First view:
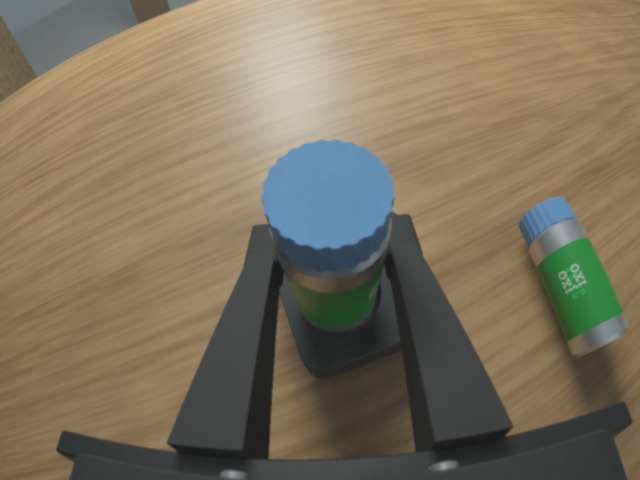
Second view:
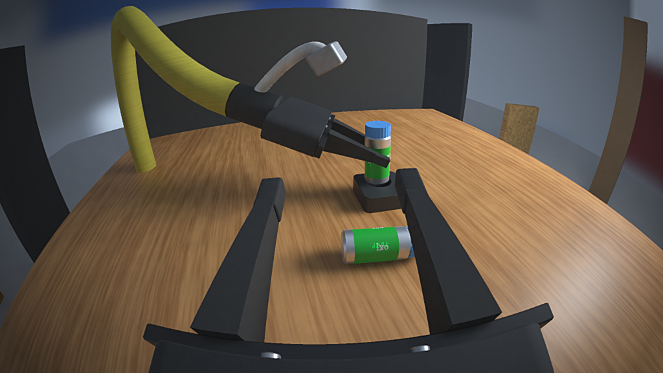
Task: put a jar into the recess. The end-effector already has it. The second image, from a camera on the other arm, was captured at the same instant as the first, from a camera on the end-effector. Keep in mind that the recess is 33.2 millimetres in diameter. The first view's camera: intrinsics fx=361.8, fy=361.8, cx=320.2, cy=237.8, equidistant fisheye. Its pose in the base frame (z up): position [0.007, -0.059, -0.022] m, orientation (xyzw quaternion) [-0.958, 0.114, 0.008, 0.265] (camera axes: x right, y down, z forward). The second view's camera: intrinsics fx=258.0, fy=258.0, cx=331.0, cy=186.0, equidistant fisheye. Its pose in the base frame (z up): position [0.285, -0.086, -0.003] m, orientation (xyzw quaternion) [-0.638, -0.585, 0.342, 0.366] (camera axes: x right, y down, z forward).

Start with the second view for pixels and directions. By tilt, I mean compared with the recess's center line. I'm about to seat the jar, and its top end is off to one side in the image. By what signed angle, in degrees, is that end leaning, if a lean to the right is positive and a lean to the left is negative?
-3°
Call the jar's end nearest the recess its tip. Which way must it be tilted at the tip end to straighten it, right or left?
left
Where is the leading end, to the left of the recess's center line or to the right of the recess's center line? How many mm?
1.8 mm left
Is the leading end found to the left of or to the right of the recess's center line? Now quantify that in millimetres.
1.8 mm left
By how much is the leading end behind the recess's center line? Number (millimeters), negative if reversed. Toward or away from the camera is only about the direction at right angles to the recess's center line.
1.0
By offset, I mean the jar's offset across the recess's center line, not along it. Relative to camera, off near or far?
Far
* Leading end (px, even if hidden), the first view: (336, 295)
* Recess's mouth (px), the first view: (338, 291)
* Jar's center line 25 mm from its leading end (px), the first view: (334, 270)
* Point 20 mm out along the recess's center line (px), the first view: (337, 269)
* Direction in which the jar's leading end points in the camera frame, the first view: [0.06, 0.46, 0.88]
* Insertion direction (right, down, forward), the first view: [0.08, 0.50, 0.86]
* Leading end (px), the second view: (376, 179)
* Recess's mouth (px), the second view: (378, 180)
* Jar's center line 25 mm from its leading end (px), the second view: (377, 161)
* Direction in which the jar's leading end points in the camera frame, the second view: [0.06, 0.86, 0.50]
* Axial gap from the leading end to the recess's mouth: 0.8 mm
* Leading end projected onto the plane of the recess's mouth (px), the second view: (376, 180)
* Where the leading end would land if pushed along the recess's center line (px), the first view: (336, 296)
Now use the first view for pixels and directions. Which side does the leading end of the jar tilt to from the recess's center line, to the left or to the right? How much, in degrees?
1° left
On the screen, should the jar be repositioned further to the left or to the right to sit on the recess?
It should be repositioned further to the right.
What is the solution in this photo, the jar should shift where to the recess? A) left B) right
B
